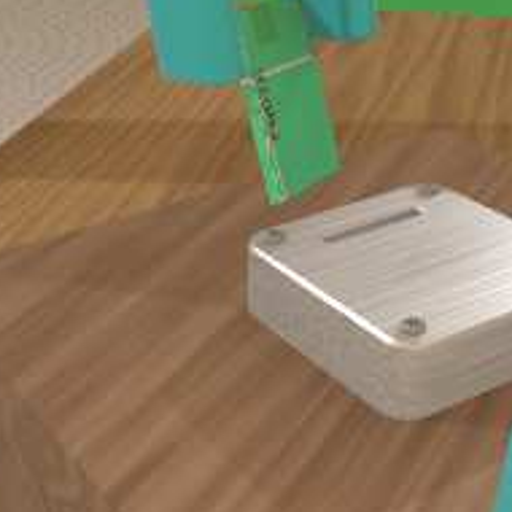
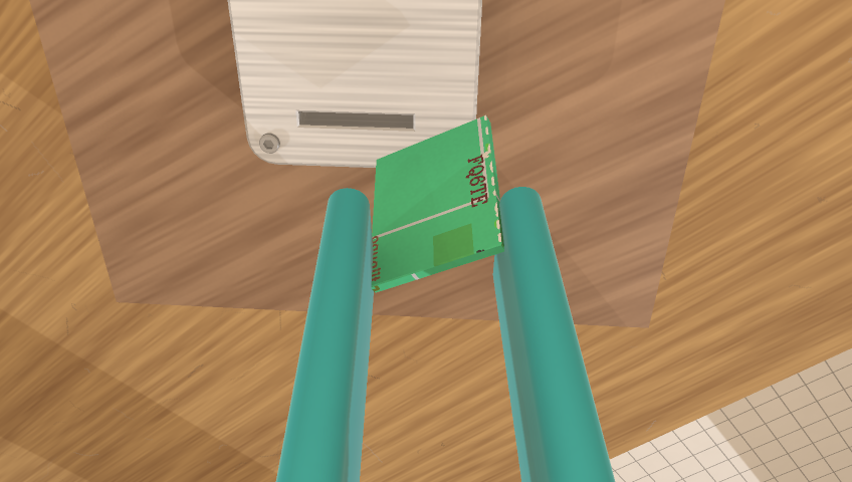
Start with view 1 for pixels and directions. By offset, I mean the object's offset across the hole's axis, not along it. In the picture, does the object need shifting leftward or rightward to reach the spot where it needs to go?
It needs shifting rightward.
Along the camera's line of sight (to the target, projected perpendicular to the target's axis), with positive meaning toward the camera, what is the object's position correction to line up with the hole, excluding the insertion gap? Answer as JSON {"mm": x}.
{"mm": -11.1}
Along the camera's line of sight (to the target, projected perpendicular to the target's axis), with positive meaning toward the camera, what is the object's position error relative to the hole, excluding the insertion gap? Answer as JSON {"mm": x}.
{"mm": 11.1}
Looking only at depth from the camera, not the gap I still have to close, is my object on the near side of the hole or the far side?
It's on the near side.
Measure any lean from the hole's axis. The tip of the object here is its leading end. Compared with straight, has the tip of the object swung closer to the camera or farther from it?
closer
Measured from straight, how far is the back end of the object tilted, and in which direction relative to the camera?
13°, away from the camera
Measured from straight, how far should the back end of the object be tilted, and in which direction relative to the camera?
13°, toward the camera
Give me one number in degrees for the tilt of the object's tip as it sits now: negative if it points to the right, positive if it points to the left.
-16°
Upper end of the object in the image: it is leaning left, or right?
left
